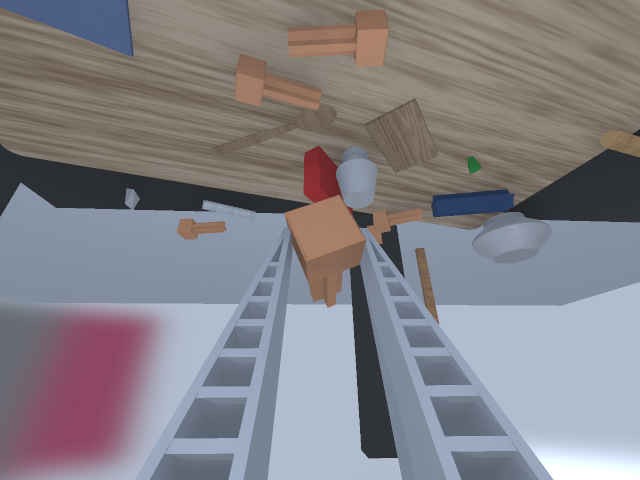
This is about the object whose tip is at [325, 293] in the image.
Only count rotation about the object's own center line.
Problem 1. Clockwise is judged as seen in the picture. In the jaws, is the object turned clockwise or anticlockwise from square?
anticlockwise
